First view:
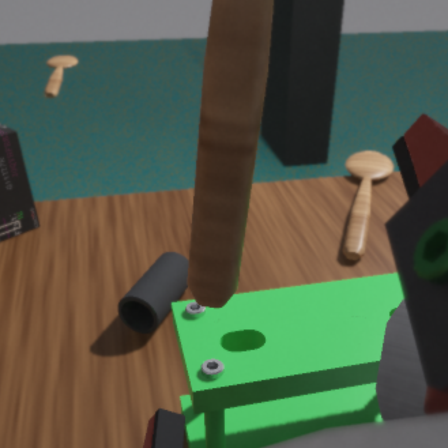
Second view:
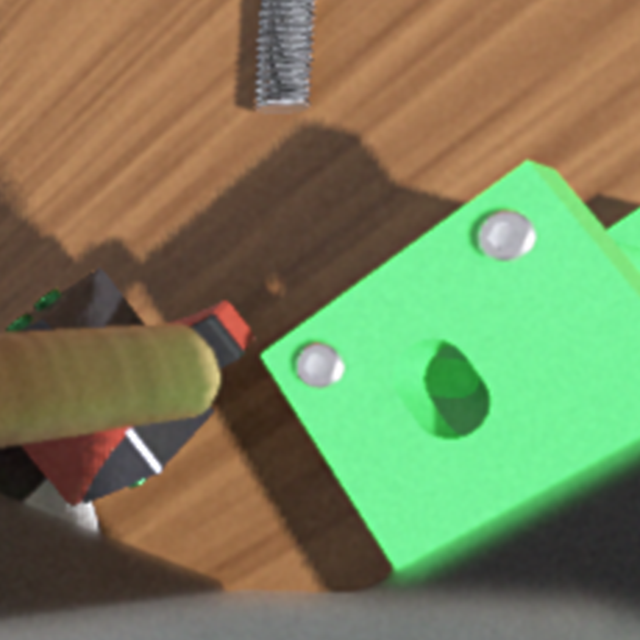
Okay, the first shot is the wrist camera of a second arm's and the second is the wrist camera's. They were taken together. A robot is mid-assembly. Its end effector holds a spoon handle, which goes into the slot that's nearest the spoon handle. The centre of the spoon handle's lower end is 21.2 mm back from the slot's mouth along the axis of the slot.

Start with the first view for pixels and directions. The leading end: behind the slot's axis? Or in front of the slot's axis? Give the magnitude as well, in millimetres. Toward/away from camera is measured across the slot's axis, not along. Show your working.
The first view: leading end at [210, 301], slot at [242, 340]
The second view: leading end at [199, 369], slot at [440, 388]
Let g be the gap along the axis, d the offset away from the first view's camera, and s the offset to the right in the first view
s ≈ -7.0 mm
In the first view it looks 7.6 mm out along the axis: 0.77 g + 0.64 d + 0.02 s = 7.6
In the second view it looks 22.2 mm out along the axis: 0.39 g - 0.82 d - 0.42 s = 22.2
Solving: g = 21.2 mm, d = -13.4 mm
=> In front, 13.4 mm

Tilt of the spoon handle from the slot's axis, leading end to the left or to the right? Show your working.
Leading end at [210, 301]
30 mm back along its center line: [226, 153]
If it were straight, that would be at [205, 154]
The difference has a component of 21.3 px to the right
At about 6.04 px/mm, that's 21.3 / 6.04 = 3.5 mm
Its tail end leans asin(3.5 / 30) = 7° that way, so its leading end points to the left
=> Left

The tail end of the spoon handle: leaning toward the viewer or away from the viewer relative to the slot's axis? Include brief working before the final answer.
Leading end at [210, 301]
30 mm back along its center line: [226, 153]
If it were straight, that would be at [205, 154]
The difference has a component of 2.0 px away from the viewer
At about 2.24 px/mm, that's 2.0 / 2.24 = 0.9 mm
Its tail end leans asin(0.9 / 30) = 2° that way, so its leading end points toward the viewer
=> Away

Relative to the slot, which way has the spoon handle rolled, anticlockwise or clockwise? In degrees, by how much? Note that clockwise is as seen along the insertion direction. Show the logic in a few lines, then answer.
Across its leading end, its midline runs from [195, 299] to [225, 304]
Matched to the slot, that would run from [195, 302] to [225, 301]
So it's rolled about 18° clockwise
=> Clockwise, 18°
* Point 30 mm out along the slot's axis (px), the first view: [243, 229]
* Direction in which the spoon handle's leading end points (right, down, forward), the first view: [-0.13, 0.80, 0.59]
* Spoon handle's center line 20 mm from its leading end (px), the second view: [95, 379]
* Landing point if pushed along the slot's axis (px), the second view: [302, 377]
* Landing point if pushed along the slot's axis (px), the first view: [213, 379]
